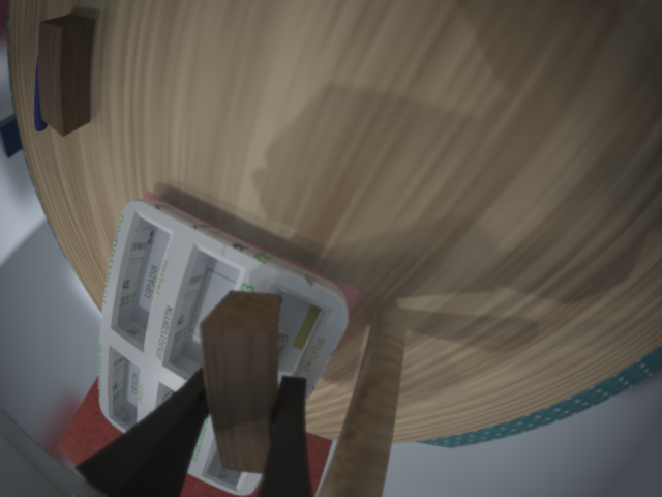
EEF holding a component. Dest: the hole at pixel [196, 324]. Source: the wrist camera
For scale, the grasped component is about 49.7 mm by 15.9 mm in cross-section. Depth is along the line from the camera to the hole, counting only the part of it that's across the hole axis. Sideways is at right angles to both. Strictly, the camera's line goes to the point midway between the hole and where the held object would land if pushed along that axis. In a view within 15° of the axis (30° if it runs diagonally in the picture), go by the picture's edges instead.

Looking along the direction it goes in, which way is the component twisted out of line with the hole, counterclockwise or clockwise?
It's twisted 19° counterclockwise out of line.

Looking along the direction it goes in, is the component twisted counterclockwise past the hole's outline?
Yes.

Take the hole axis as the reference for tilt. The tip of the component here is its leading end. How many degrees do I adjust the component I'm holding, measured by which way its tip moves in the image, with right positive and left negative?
6°

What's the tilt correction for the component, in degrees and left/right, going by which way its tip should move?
6° right

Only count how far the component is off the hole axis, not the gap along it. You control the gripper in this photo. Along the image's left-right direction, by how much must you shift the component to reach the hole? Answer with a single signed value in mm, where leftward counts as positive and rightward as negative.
+24 mm

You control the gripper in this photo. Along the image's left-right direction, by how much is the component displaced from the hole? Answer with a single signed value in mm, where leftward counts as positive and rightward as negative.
-24 mm

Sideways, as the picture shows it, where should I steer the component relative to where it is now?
Further left
